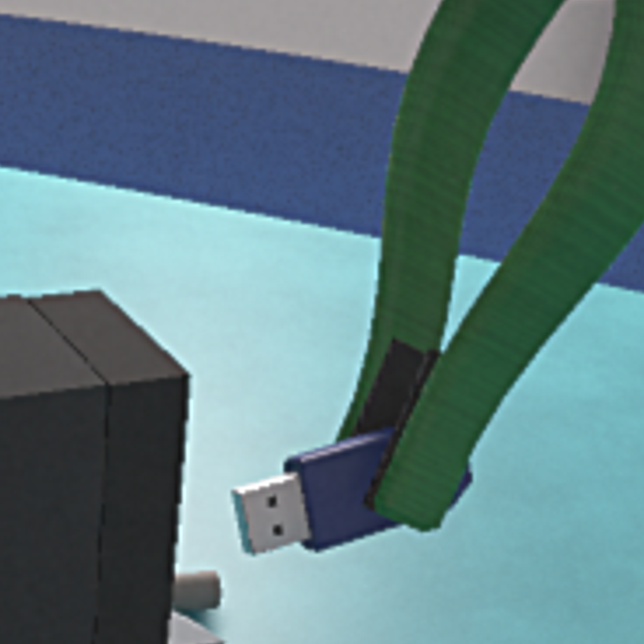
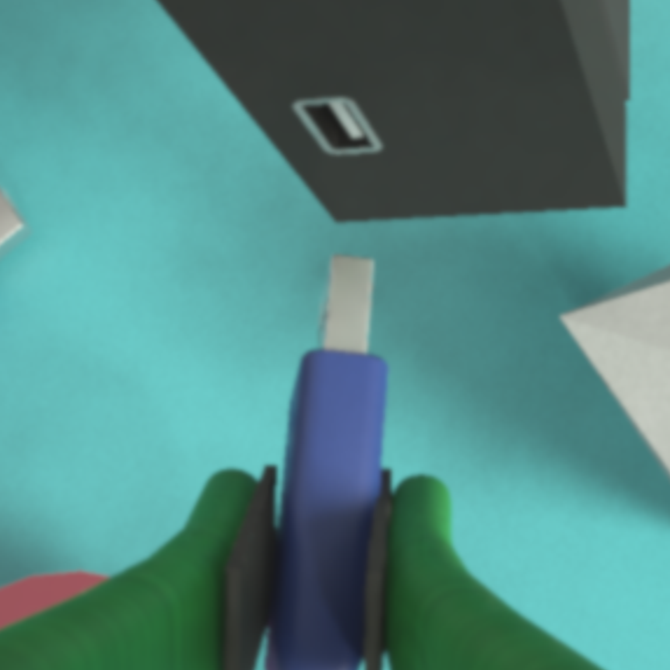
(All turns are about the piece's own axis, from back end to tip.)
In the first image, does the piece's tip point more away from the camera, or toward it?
toward
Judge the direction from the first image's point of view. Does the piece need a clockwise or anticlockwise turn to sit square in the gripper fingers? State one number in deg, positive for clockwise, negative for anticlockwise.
9
